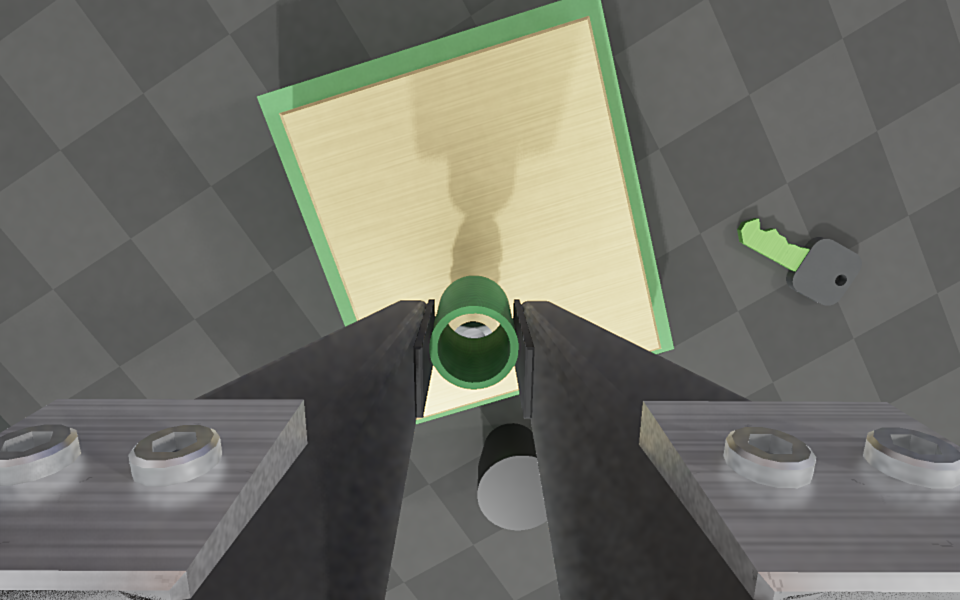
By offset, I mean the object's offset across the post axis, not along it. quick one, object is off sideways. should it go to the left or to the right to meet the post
to the left

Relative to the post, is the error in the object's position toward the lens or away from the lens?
Toward the lens

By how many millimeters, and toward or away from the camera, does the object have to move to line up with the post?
8 mm away from the camera.

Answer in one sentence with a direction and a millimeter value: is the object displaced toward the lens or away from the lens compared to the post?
It is displaced 8 mm toward the lens.

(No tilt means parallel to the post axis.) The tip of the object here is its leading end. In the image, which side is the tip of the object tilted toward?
Right
